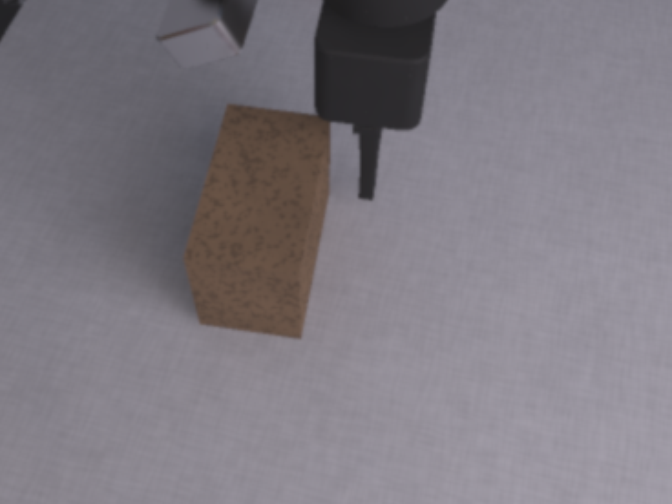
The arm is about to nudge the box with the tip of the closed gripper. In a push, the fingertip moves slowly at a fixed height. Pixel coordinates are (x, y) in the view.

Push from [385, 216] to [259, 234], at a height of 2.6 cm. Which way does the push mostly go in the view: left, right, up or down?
left

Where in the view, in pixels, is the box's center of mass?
[264, 221]

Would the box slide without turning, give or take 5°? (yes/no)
yes
